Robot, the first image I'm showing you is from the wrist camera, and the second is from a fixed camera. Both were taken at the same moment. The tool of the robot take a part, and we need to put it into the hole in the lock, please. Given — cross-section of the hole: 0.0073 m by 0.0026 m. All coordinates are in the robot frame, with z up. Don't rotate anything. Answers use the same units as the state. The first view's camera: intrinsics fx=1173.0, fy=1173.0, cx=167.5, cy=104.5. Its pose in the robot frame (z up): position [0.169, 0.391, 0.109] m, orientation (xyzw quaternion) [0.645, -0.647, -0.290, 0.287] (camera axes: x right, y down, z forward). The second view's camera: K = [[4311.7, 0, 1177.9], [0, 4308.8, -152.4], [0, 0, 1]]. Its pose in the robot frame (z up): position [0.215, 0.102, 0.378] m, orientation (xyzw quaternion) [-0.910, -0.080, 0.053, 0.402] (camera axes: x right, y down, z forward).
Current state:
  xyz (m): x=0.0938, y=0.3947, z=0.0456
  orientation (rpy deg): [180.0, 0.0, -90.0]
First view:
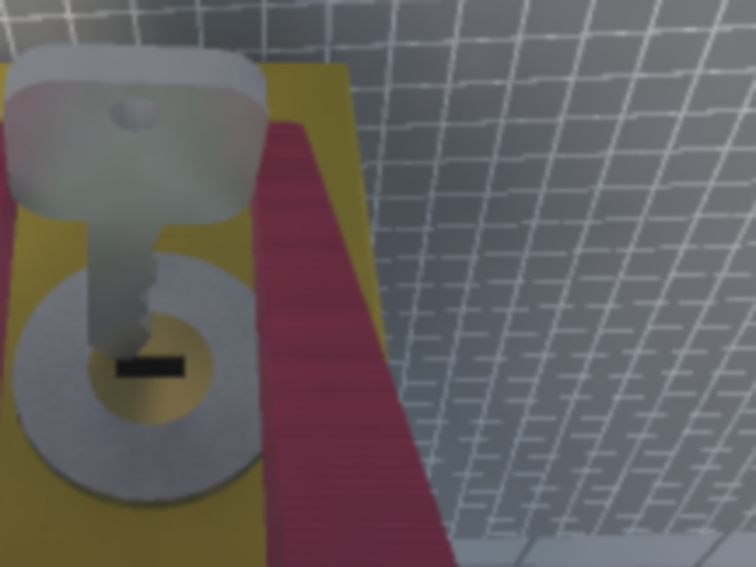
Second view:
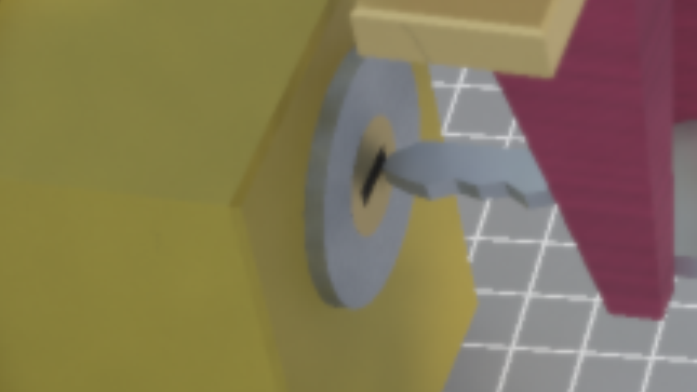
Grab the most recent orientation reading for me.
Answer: [180.0, 0.0, -90.0]

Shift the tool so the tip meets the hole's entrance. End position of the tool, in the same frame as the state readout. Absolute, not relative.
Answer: x=0.0935, y=0.3917, z=0.0476
